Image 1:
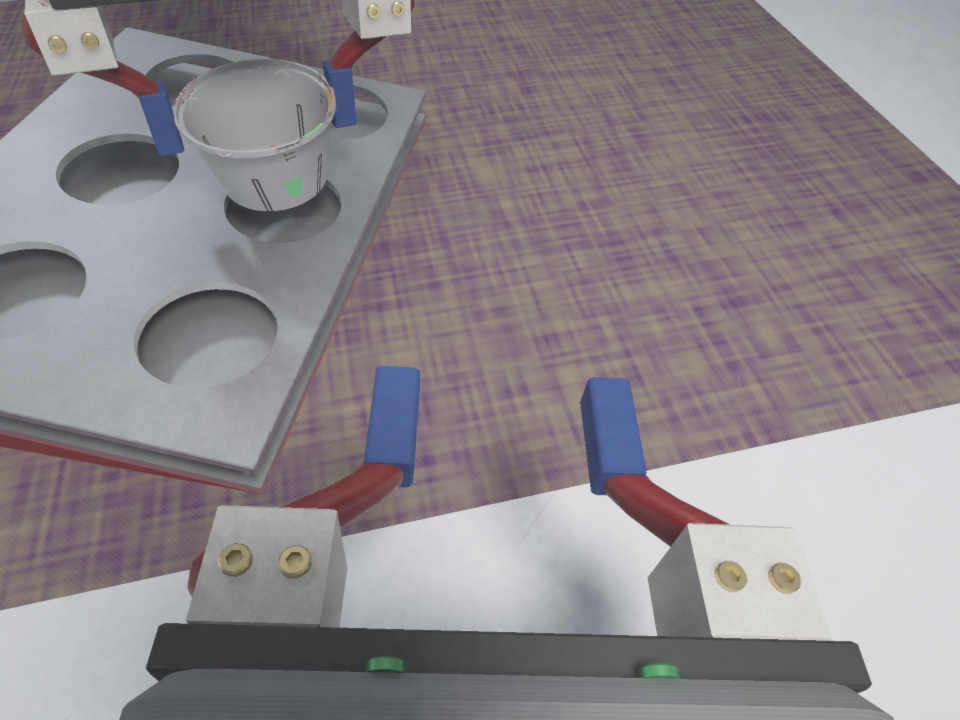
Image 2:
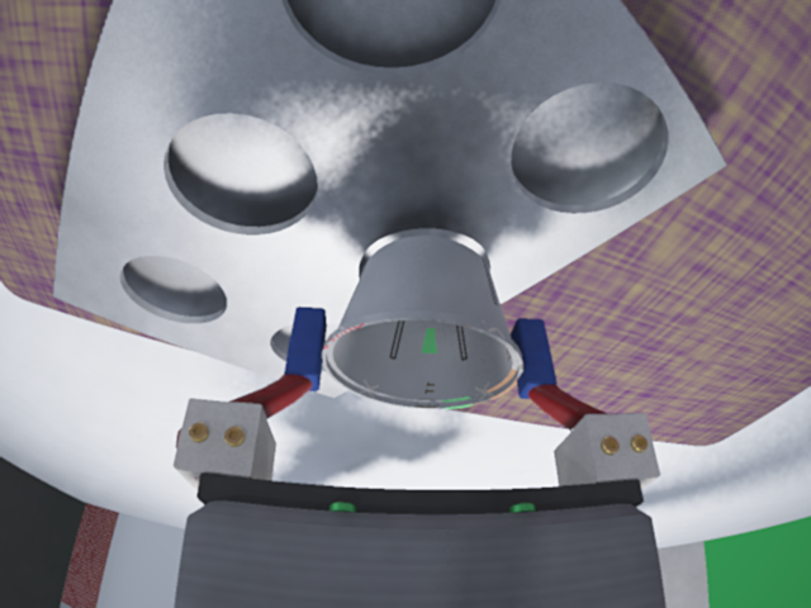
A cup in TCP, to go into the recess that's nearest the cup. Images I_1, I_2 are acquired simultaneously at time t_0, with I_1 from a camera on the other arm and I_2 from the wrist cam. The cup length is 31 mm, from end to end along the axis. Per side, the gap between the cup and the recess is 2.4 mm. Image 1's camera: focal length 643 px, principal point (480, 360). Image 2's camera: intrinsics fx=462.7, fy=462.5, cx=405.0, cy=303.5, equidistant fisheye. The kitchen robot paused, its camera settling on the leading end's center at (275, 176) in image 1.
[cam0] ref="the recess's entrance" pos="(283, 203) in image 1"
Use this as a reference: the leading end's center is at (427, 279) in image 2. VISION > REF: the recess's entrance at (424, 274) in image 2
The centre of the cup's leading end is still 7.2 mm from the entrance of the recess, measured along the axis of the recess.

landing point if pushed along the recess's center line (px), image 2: (426, 260)
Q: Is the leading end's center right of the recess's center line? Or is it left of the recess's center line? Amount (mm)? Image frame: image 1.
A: left, 1 mm
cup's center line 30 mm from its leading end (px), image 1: (255, 103)
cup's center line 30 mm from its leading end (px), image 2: (421, 370)
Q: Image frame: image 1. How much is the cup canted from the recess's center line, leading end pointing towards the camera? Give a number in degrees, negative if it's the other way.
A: -1
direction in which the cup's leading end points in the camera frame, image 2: [0.08, -0.82, 0.56]
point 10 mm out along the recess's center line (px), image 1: (279, 181)
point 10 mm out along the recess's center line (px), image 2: (425, 300)
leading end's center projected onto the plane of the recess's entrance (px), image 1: (278, 191)
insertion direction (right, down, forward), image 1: [-0.11, 0.59, 0.80]
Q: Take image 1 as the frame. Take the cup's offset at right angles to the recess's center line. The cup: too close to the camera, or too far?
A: Too far
